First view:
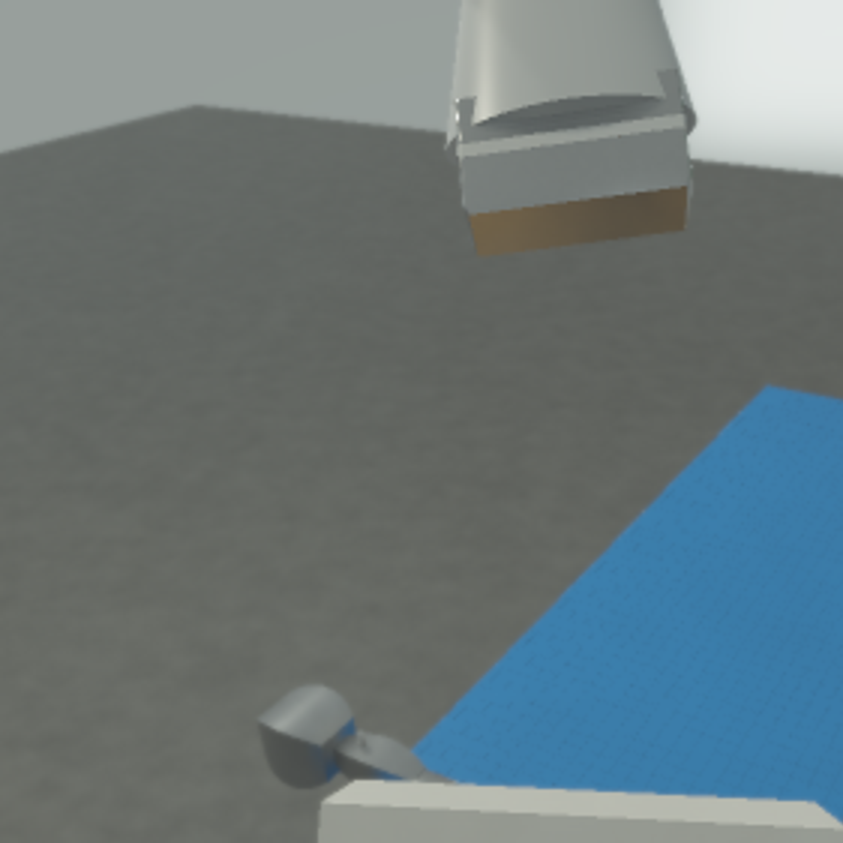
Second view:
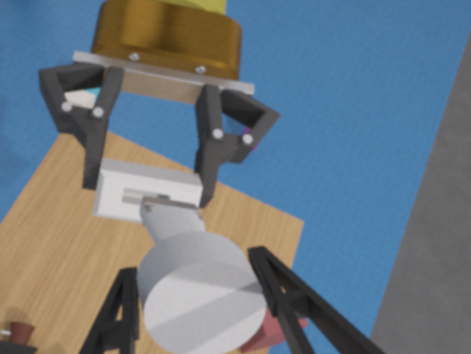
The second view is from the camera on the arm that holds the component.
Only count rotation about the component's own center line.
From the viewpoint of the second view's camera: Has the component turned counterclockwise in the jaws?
no
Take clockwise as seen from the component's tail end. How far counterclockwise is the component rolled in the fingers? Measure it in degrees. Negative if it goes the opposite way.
-23.0
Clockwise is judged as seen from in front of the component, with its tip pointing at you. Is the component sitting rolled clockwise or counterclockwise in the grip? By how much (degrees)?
counterclockwise, 23.0°
